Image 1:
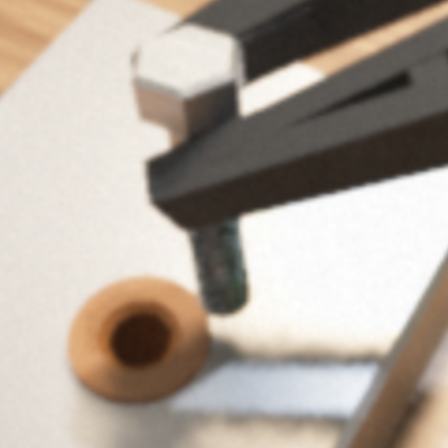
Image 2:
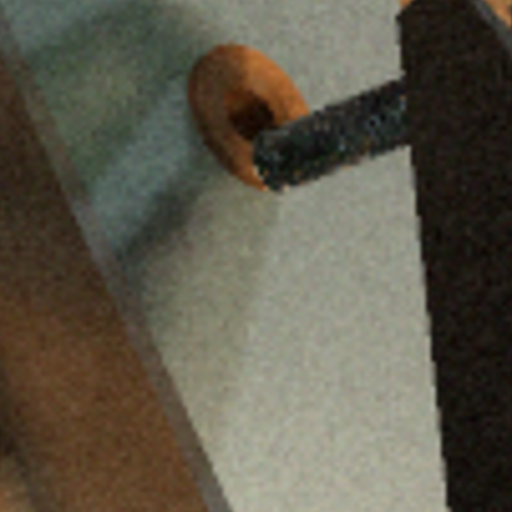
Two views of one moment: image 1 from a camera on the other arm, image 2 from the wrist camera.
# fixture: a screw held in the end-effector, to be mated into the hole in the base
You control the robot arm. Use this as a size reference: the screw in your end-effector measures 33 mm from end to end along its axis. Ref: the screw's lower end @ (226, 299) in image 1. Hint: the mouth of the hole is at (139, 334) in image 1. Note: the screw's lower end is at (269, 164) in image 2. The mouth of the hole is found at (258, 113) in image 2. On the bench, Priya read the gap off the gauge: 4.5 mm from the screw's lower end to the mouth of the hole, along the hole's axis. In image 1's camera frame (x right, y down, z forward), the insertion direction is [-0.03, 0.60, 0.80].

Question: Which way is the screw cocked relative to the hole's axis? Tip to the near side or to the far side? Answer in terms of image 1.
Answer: near side
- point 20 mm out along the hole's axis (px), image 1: (112, 232)
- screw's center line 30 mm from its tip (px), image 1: (189, 82)
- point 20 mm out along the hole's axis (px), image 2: (406, 16)
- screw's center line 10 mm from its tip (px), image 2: (359, 128)
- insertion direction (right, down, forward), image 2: [-0.61, 0.47, 0.64]
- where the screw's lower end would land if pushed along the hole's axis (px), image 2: (236, 184)
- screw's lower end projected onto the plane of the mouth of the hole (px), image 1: (228, 320)
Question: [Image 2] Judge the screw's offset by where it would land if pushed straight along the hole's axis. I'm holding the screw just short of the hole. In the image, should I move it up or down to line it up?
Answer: up
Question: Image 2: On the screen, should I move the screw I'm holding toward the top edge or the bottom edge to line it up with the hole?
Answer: top
